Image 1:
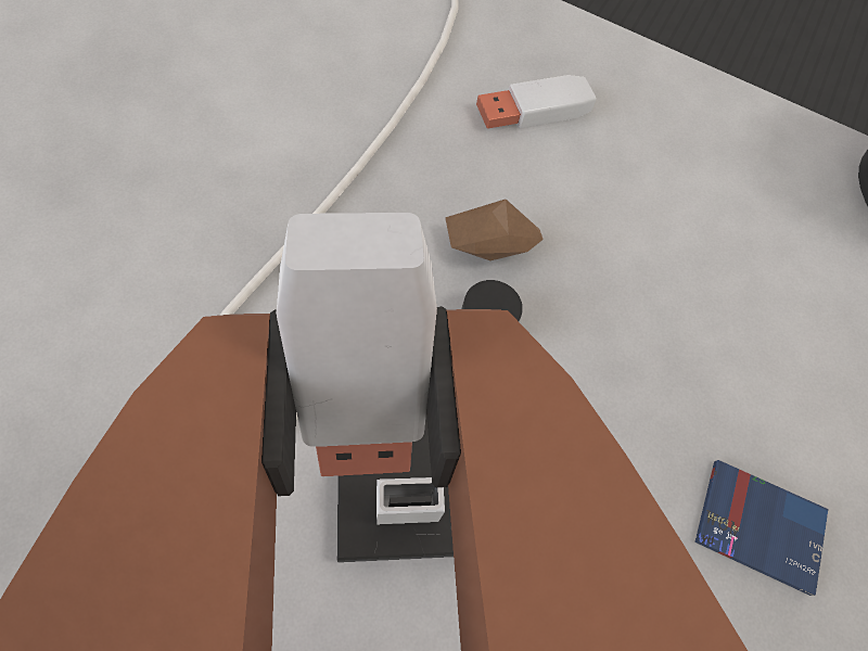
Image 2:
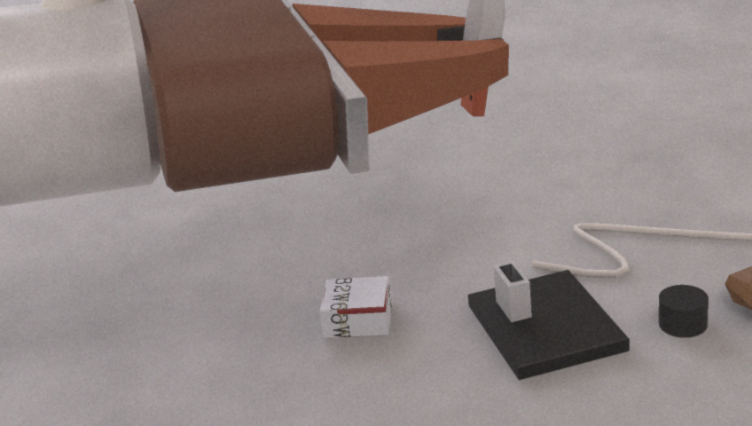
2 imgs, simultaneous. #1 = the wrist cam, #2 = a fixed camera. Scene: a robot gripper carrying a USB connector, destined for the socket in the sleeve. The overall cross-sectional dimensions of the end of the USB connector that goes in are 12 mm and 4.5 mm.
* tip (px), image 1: (365, 459)
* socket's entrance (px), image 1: (410, 495)
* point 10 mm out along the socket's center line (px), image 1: (413, 485)
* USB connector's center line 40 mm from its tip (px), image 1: (355, 250)
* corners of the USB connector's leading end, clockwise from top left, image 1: (321, 447), (408, 442), (410, 472), (320, 477)
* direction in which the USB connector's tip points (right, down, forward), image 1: [-0.06, 0.62, 0.78]
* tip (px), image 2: (472, 111)
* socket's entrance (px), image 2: (511, 273)
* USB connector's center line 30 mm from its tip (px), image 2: (484, 25)
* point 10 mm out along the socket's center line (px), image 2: (509, 249)
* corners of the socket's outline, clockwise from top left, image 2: (498, 266), (511, 263), (524, 279), (511, 283)
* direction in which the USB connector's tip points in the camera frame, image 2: [-0.10, 0.91, 0.40]
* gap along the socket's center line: 61.3 mm
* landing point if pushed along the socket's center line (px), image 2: (484, 264)
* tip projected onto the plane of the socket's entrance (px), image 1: (366, 526)
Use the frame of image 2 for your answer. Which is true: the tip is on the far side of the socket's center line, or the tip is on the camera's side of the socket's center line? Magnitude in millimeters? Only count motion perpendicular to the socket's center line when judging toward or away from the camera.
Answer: far side, 7.5 mm
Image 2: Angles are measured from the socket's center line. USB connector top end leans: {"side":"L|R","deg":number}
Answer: {"side":"R","deg":12}
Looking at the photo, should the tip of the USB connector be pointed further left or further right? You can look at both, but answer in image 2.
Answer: It should be pointed further right.
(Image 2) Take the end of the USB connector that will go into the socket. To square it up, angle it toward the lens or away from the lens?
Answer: Away from the lens
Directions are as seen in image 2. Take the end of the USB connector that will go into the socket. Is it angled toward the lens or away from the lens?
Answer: Toward the lens
